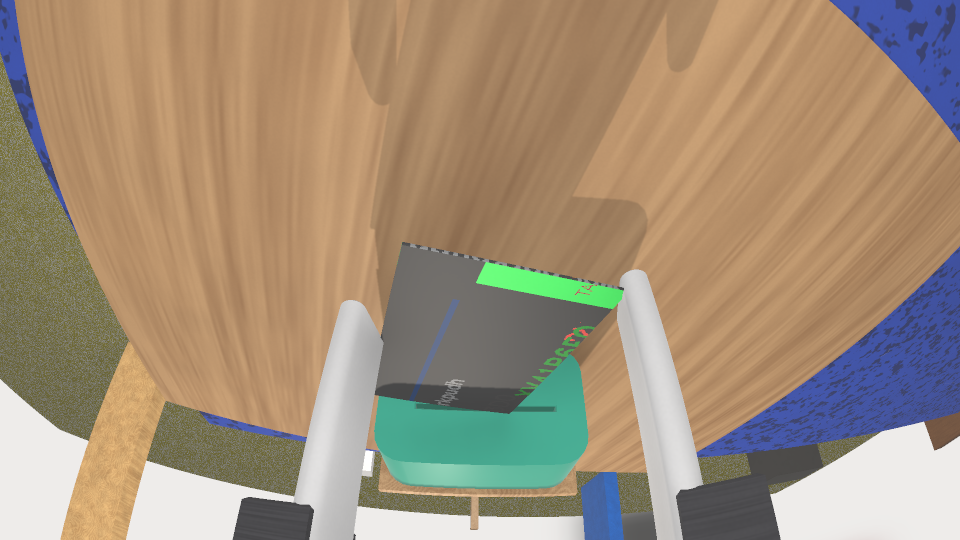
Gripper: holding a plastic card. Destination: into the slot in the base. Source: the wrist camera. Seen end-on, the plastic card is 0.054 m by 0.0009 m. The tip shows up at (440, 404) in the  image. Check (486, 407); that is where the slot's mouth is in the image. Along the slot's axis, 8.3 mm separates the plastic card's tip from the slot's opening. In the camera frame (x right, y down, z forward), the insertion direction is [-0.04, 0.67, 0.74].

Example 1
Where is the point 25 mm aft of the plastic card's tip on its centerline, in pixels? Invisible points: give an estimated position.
(456, 378)

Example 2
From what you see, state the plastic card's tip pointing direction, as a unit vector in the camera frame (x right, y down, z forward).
[-0.28, 0.59, 0.76]

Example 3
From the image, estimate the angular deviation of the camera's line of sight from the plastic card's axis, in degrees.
24

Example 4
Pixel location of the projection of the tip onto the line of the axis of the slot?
(487, 398)

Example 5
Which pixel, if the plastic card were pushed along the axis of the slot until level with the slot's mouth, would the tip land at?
(441, 413)

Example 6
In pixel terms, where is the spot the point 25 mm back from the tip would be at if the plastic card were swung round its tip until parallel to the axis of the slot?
(438, 372)

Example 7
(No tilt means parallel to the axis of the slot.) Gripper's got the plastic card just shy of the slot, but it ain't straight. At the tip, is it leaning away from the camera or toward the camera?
Away

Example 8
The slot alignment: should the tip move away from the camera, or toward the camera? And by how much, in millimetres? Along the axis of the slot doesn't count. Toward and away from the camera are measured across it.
2.8 mm away

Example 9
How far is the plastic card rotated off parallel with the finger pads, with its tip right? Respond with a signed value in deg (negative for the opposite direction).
-26

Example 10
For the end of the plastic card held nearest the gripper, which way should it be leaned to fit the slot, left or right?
left

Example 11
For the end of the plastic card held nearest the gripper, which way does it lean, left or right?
right
